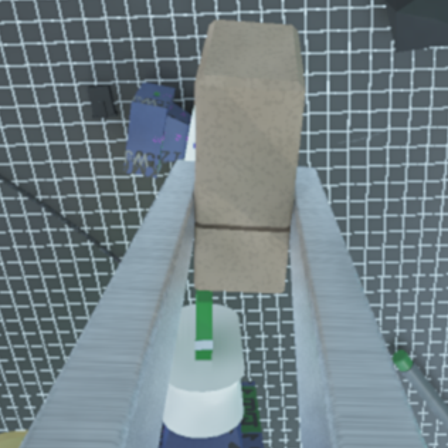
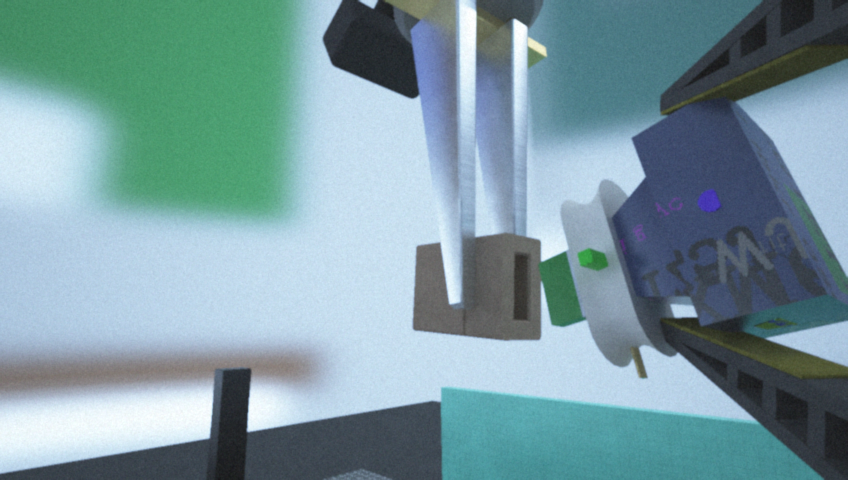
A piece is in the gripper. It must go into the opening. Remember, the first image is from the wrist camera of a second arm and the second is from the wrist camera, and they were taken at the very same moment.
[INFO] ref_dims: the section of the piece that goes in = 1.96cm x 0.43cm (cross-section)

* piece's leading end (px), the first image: (204, 287)
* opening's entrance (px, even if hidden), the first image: (241, 242)
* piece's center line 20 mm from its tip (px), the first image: (203, 355)
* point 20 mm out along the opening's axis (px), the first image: (238, 303)
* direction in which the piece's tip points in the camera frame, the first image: [0.04, -0.97, -0.23]
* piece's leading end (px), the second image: (548, 295)
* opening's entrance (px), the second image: (522, 287)
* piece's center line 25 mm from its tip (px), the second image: (627, 264)
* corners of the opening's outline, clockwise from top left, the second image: (515, 253), (529, 255), (529, 320), (515, 320)
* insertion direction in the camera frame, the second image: [-0.61, 0.10, 0.79]
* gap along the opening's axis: 17.8 mm
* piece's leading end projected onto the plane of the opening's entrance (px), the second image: (503, 294)
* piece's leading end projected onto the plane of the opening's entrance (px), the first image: (205, 233)
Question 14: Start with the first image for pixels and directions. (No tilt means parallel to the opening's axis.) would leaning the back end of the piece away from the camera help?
yes
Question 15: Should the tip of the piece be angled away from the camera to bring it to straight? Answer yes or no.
no
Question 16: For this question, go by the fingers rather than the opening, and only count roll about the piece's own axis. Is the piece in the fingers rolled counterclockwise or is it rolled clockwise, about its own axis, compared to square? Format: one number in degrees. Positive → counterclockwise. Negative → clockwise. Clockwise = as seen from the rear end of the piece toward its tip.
-16
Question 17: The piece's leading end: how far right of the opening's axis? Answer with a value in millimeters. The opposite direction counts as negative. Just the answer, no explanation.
-9.1
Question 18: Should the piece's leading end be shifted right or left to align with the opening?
right
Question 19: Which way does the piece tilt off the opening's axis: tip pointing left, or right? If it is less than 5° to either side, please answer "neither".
neither
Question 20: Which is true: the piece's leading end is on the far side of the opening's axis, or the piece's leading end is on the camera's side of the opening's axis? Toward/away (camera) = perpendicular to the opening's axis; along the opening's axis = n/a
far side
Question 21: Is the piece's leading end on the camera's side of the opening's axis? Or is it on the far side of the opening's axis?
far side
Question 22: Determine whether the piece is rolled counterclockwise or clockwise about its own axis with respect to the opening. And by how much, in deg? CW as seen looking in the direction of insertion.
5° clockwise
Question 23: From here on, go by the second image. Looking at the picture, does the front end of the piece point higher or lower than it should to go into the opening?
lower
